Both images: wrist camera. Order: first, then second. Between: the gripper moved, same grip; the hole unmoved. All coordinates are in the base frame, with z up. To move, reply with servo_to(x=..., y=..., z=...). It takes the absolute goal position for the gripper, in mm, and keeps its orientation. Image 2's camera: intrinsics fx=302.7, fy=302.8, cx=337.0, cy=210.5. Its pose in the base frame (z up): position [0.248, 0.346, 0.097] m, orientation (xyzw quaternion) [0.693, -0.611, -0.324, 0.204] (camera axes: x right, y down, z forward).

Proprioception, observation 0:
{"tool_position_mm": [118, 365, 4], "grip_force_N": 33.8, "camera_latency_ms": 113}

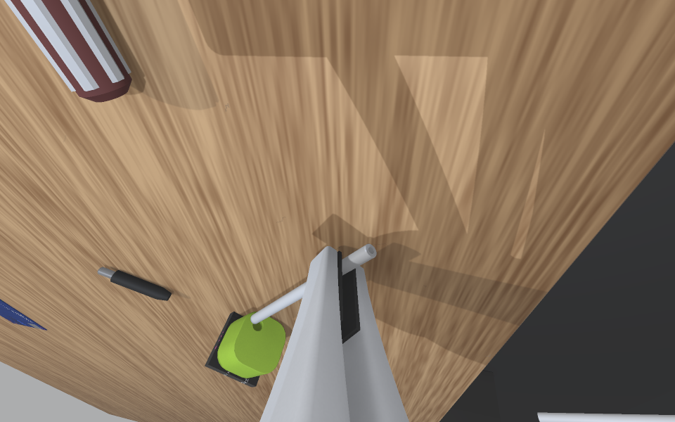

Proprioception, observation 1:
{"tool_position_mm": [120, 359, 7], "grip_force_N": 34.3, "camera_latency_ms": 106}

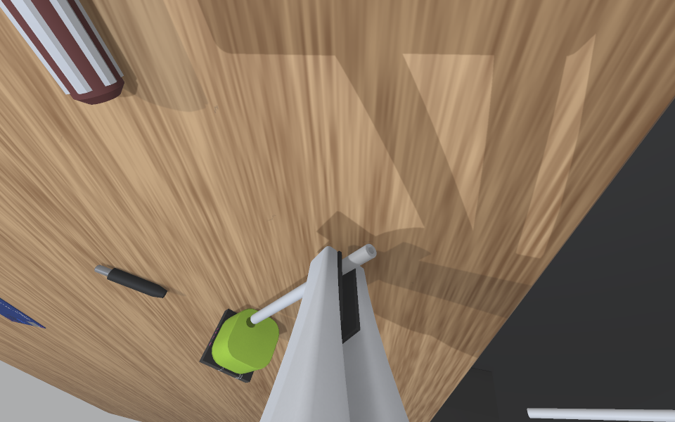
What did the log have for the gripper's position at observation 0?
[118, 365, 4]
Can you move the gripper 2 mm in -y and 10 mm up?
servo_to(x=120, y=357, z=17)
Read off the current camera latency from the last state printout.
106 ms
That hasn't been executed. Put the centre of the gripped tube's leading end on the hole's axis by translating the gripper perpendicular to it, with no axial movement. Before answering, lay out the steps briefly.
Now at [120, 359, 7]
Move by [0, -1, 0]
x: 120 + 0 = 120
y: 359 - 1 = 358
z: 7 + 0 = 7
So: servo_to(x=120, y=358, z=7)
